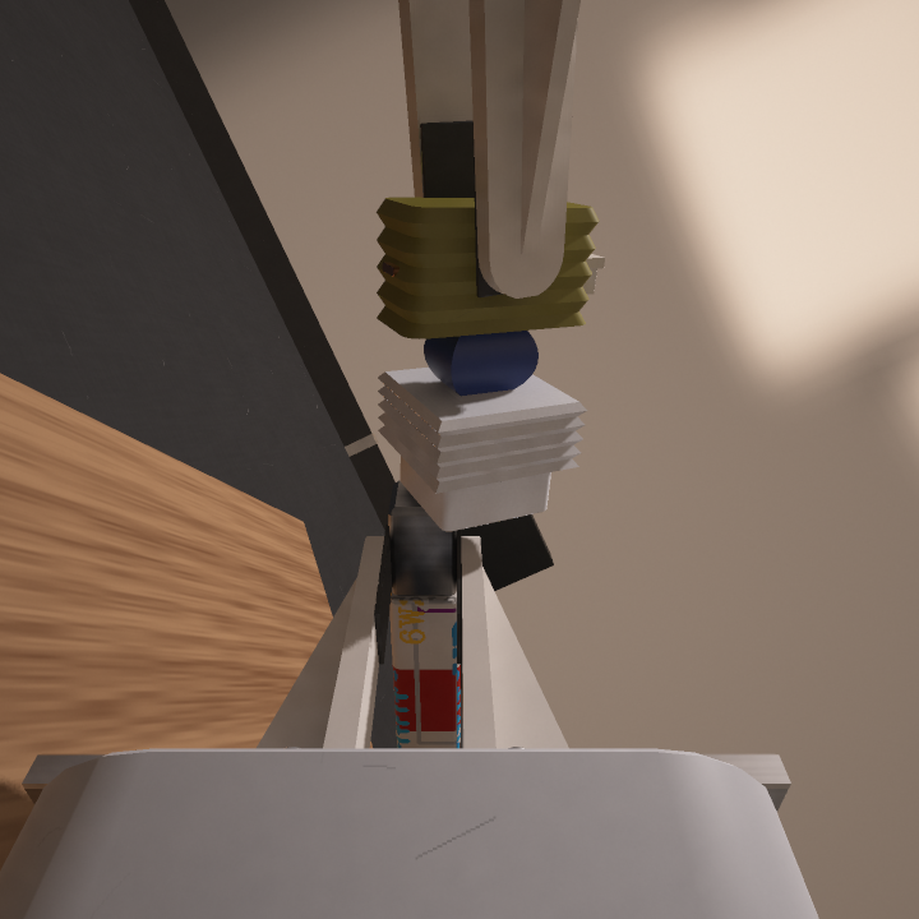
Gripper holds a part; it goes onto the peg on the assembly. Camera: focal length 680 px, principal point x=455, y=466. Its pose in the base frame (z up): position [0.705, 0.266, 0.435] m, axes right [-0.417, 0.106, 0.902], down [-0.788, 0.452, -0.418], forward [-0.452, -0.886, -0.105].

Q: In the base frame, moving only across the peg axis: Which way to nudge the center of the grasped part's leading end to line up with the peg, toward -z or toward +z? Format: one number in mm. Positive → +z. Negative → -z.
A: -10.2

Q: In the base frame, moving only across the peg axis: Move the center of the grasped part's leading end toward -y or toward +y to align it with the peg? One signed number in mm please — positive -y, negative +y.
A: 3.6

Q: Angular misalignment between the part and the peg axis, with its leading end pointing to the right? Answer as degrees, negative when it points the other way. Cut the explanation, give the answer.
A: -2.7

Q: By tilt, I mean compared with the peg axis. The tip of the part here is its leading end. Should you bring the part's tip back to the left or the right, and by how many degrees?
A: The right, 2.7°

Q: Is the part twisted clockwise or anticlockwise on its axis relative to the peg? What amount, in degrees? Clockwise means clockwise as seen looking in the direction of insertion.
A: Anticlockwise, 25.7 degrees

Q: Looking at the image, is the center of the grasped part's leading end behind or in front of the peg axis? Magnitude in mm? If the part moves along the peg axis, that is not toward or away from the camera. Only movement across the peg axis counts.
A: In front, 2.6 mm

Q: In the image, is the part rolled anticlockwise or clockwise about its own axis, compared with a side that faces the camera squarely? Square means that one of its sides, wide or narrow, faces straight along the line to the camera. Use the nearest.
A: Anticlockwise

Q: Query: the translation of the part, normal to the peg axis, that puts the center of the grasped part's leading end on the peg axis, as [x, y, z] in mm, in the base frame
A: [4.7, -3.6, -10.2]

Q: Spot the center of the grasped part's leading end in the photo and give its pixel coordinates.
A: x=471, y=494

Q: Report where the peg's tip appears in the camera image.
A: x=423, y=493

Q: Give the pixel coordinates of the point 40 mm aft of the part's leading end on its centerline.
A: x=482, y=329

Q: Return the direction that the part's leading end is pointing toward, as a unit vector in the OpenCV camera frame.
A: [-0.05, 0.90, 0.44]

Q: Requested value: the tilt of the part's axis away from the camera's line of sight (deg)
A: 61.6 degrees

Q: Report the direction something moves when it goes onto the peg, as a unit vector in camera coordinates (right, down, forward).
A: [0.00, 0.89, 0.45]

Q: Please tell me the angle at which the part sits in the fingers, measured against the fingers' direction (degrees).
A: 5.0 degrees

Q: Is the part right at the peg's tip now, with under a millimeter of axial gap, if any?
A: Yes

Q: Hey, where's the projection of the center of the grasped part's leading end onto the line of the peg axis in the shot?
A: x=423, y=490

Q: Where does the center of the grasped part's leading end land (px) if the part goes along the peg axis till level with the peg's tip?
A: x=471, y=498

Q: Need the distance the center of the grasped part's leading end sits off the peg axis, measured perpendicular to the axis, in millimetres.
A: 11.8 mm
